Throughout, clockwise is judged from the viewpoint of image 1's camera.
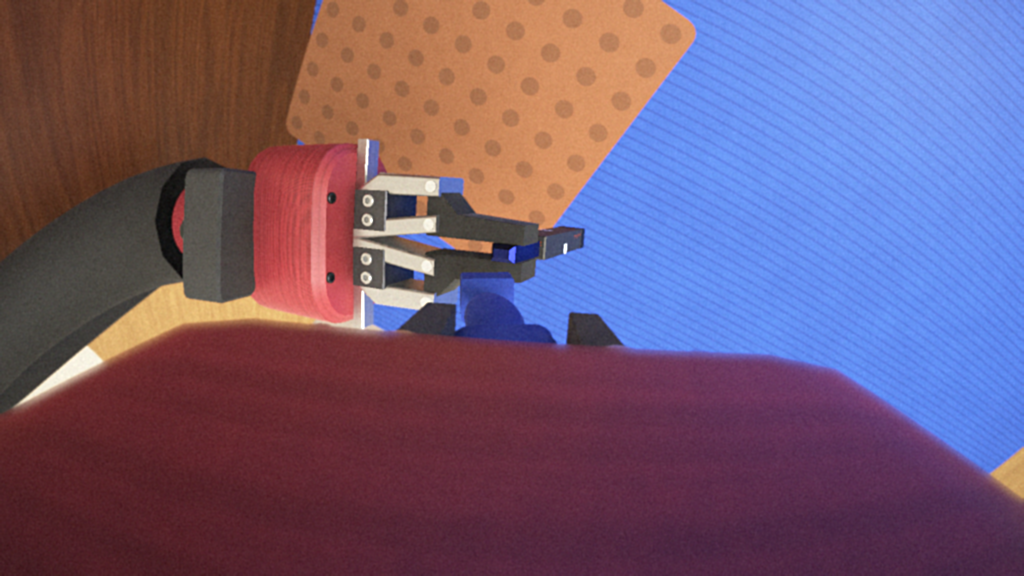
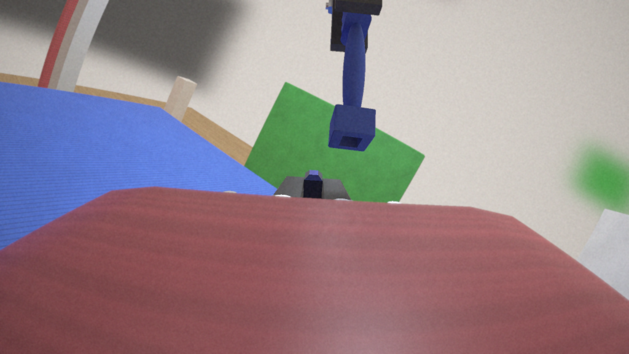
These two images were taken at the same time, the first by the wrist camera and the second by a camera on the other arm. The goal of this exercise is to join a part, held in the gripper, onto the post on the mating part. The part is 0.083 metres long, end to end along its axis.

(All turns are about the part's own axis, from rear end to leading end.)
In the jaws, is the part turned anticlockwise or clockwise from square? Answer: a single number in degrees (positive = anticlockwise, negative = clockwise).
3

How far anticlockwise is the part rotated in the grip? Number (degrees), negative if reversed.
3
